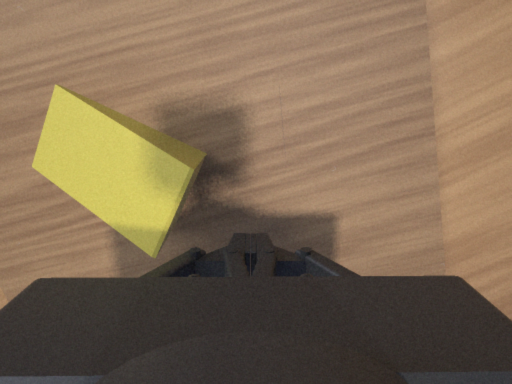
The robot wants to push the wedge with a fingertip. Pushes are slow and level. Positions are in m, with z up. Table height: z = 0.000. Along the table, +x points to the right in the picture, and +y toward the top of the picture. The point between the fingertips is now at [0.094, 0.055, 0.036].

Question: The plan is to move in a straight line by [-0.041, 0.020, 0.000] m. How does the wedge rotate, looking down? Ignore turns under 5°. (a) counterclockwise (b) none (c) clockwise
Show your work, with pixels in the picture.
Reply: The push goes from [250, 244] to [161, 205].
In the picture, it goes mostly left.
The center of mass is at [132, 174]. Projected to the push's height, it's at [115, 186].
The push's line passes through the center of mass.
Pushing left, through the center of mass, slides it with almost no turn.
Answer: b
